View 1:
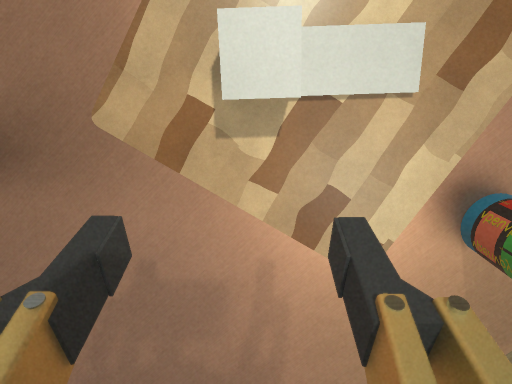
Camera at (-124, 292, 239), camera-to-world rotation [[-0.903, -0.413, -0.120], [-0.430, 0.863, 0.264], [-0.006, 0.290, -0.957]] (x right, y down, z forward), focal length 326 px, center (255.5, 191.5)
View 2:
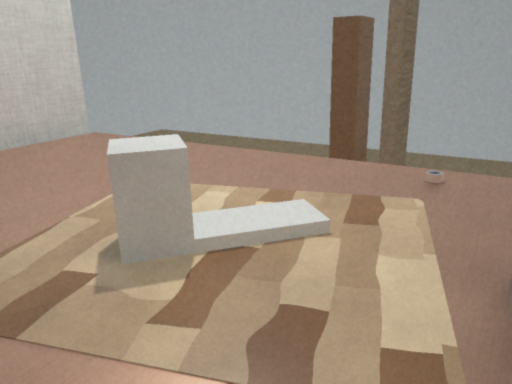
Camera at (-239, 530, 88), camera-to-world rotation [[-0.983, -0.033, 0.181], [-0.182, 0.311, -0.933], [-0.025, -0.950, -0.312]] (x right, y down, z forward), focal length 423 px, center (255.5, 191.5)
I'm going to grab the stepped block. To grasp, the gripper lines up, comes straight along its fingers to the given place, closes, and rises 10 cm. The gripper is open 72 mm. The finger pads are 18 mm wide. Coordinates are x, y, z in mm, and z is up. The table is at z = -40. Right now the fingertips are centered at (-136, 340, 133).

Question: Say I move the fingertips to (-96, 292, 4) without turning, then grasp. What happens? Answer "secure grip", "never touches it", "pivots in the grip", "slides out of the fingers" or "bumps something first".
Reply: bumps something first

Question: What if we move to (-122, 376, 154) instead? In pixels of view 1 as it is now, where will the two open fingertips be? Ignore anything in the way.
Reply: (27, 338) and (252, 340)

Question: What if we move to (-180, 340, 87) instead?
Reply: (244, 232) and (386, 232)

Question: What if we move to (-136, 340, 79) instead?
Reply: (167, 192) and (307, 192)

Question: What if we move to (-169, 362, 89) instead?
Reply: (208, 260) and (348, 261)
